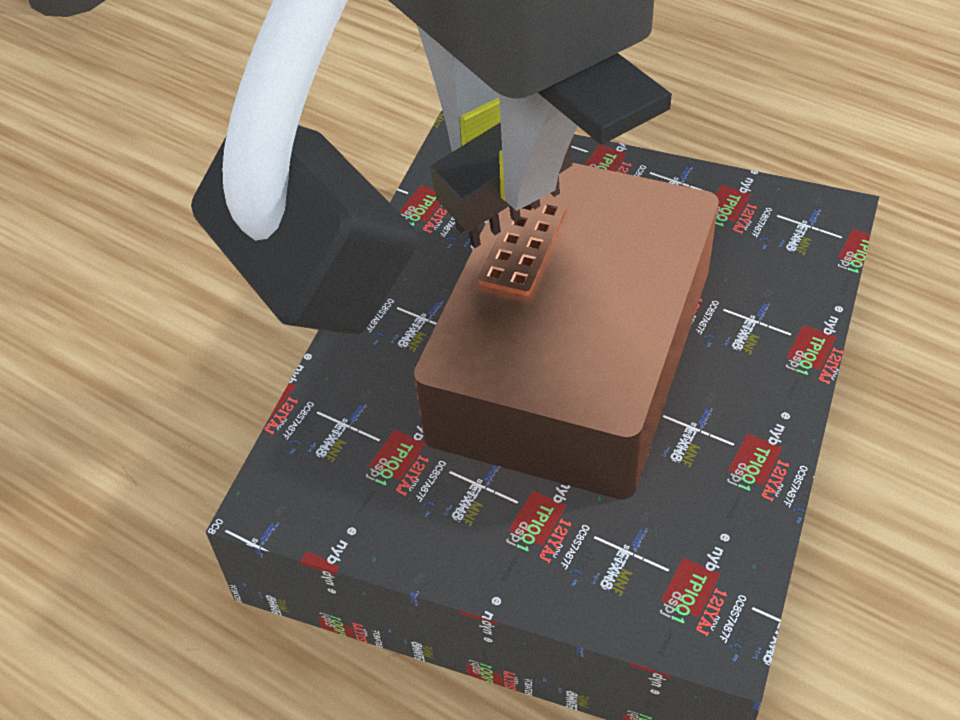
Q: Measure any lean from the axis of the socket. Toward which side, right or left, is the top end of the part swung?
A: left

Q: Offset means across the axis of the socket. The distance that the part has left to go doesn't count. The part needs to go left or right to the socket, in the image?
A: Right

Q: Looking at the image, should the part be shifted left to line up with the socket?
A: No

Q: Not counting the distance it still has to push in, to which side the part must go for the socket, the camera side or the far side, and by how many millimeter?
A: To the camera side, 4 mm.

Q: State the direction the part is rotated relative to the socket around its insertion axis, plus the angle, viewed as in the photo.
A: clockwise, 35°

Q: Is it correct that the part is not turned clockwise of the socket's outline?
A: No

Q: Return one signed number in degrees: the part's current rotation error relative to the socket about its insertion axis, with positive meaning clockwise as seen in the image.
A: 35

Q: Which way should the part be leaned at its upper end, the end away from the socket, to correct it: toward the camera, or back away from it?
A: Back away from it

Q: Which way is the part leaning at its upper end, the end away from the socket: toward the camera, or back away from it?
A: Toward the camera

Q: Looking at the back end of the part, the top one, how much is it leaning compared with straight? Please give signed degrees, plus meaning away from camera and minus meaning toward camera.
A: -7°
